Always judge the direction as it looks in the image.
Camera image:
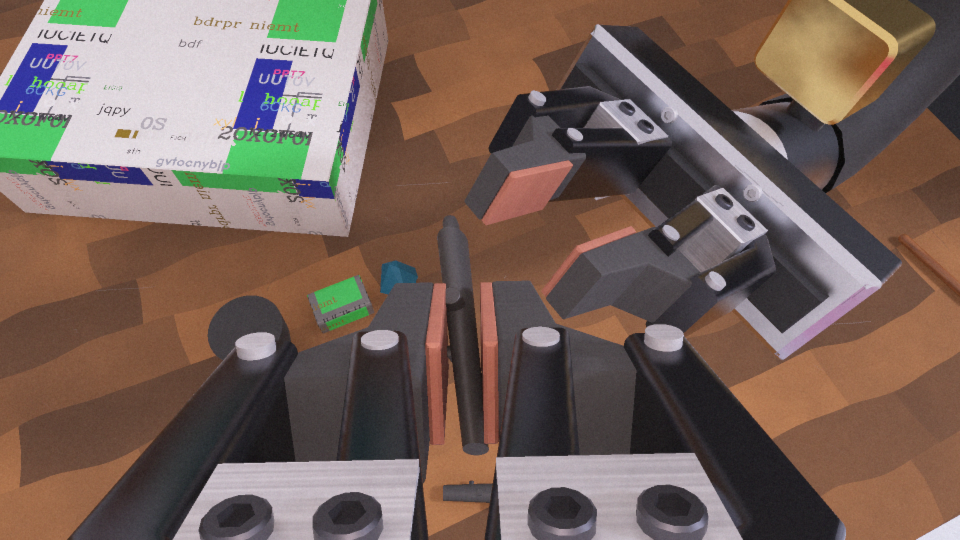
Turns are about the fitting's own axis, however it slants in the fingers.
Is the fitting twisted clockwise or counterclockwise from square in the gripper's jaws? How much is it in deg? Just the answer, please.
Counterclockwise, 13°

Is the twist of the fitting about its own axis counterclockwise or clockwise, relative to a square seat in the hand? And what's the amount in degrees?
Counterclockwise, 13°
